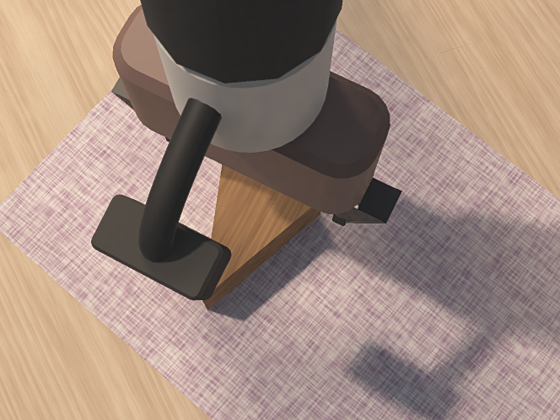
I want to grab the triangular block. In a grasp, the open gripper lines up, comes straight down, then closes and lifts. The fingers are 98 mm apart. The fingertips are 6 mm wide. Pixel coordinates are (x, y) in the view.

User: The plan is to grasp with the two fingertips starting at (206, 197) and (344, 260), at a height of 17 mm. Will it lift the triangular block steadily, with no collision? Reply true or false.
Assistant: true
